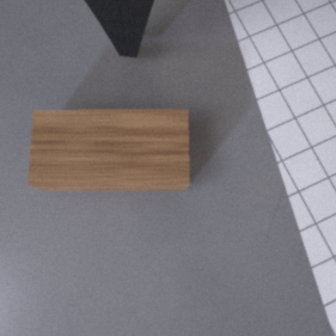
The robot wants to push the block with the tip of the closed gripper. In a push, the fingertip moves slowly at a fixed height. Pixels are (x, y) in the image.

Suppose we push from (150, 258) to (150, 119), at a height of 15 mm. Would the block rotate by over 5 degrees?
Yes
